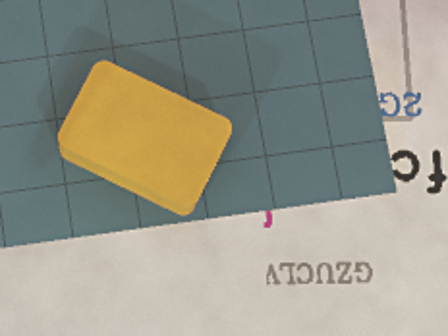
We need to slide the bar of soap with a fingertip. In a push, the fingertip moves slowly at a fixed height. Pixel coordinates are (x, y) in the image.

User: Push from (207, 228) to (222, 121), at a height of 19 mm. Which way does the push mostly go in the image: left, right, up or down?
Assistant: up

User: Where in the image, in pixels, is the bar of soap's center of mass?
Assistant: (144, 138)

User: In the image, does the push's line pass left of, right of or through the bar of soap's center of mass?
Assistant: Right of it

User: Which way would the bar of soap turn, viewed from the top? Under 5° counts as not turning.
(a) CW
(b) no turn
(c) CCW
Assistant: c
